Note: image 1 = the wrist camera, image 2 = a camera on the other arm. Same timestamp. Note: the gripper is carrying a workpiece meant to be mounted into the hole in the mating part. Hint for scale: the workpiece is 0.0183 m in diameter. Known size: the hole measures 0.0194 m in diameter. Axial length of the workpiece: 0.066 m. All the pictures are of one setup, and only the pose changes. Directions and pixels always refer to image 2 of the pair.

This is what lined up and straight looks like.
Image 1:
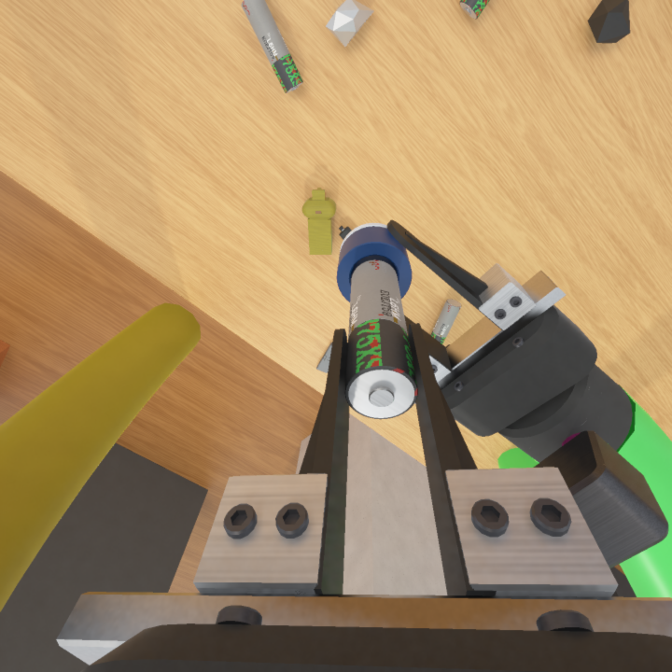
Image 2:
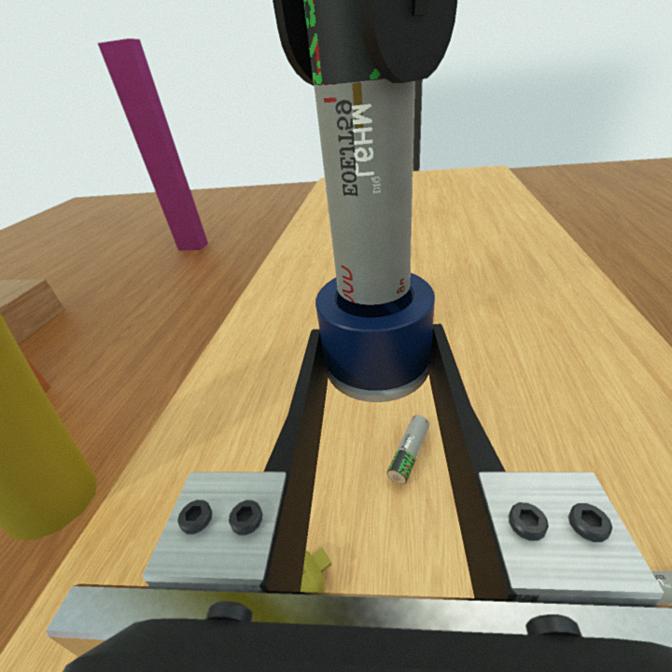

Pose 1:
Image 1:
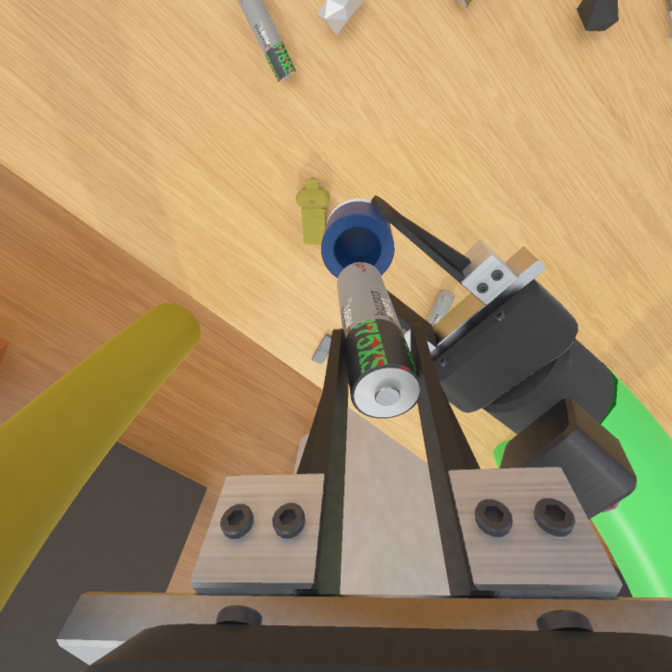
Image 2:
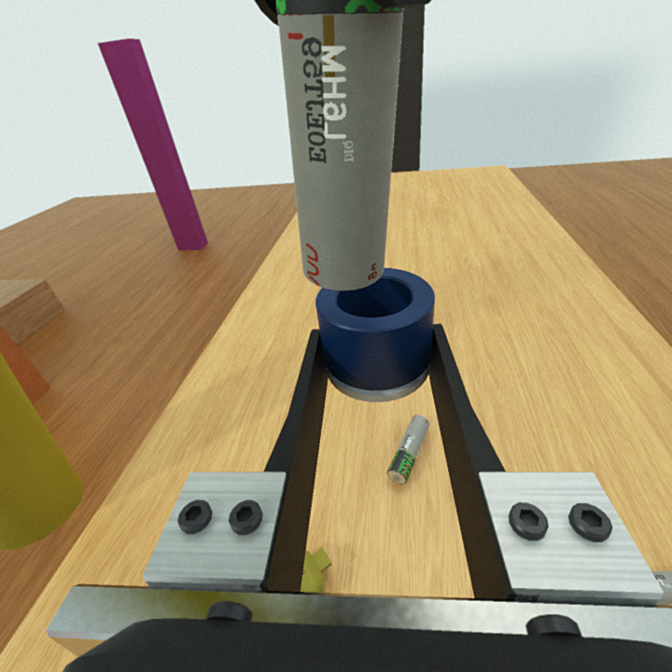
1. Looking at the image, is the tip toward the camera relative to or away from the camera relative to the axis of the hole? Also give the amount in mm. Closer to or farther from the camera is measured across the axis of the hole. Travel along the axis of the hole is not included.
Toward, 6.2 mm

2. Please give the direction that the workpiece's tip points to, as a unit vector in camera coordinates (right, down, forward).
[0.02, 0.74, 0.67]

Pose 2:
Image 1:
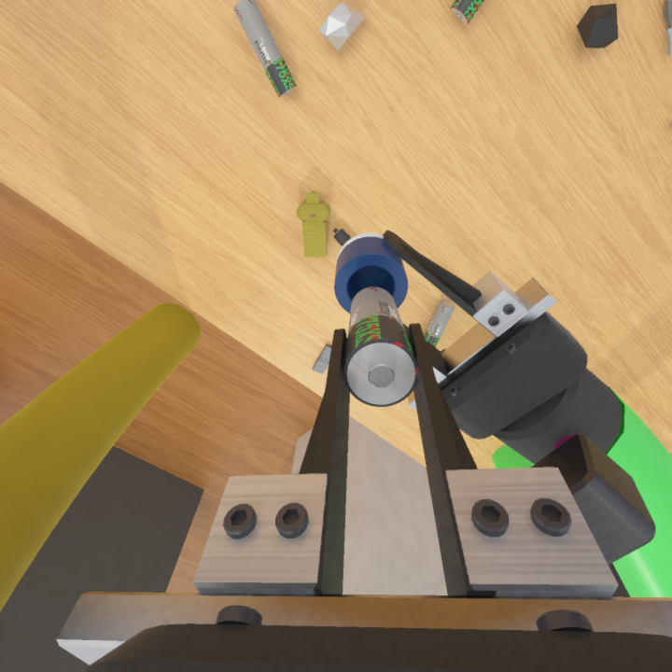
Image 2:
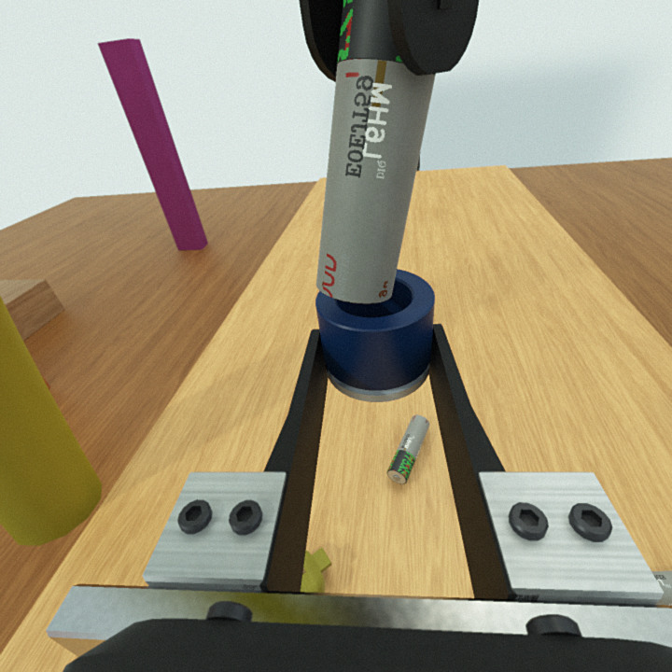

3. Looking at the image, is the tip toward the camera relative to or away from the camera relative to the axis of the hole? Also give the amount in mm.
Toward, 4.7 mm

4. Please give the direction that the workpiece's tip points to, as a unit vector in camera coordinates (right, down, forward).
[-0.12, 0.89, 0.45]
